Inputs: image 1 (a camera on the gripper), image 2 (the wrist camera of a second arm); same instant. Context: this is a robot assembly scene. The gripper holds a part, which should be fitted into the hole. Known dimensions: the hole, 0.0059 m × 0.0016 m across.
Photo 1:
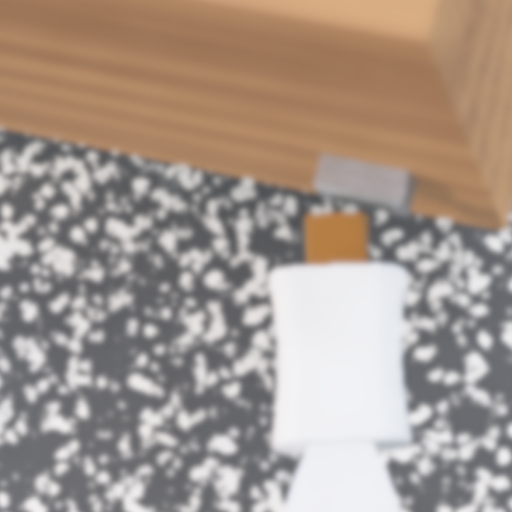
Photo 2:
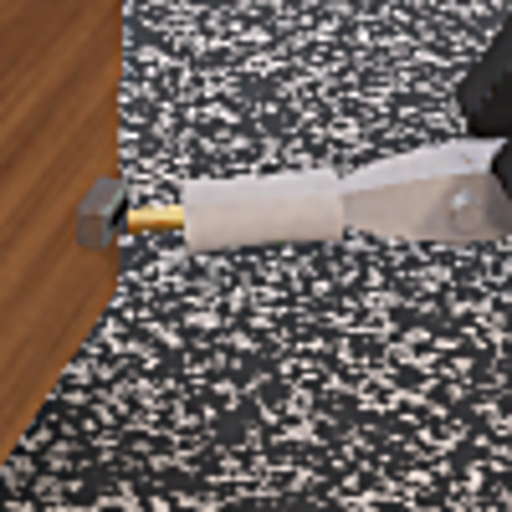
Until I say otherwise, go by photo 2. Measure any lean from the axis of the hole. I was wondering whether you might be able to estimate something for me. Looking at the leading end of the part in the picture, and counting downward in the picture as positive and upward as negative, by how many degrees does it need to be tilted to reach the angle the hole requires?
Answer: -12.8°
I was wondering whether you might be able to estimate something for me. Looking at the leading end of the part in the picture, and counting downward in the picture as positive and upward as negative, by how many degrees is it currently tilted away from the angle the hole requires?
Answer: +12.8°
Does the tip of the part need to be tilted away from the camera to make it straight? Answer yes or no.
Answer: yes
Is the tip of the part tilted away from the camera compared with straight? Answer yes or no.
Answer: no
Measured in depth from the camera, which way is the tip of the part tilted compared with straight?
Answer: Toward the camera
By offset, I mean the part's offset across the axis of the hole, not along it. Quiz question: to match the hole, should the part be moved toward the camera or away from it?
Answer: Away from it
